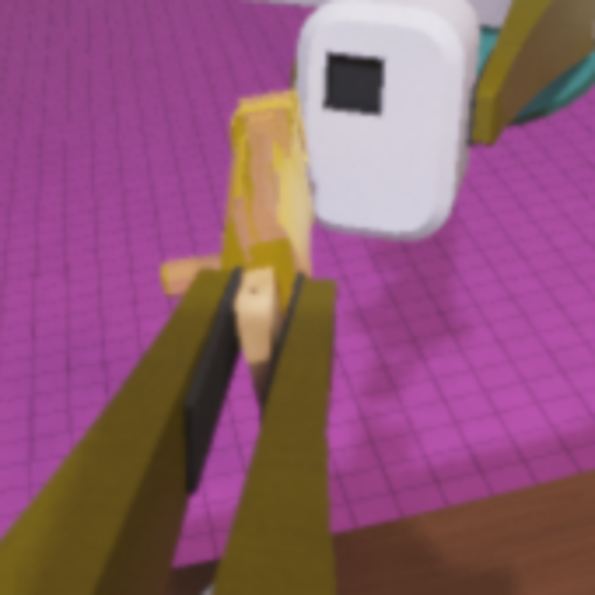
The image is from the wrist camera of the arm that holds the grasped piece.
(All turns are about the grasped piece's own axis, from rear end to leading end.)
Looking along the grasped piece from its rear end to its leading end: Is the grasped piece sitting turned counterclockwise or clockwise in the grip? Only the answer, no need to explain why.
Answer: counterclockwise
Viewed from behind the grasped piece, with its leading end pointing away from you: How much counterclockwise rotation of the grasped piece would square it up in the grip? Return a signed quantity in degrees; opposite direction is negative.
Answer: -12
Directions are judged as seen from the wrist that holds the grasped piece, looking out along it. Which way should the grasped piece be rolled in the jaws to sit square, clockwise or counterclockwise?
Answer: clockwise
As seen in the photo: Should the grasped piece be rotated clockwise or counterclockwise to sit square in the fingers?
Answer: clockwise
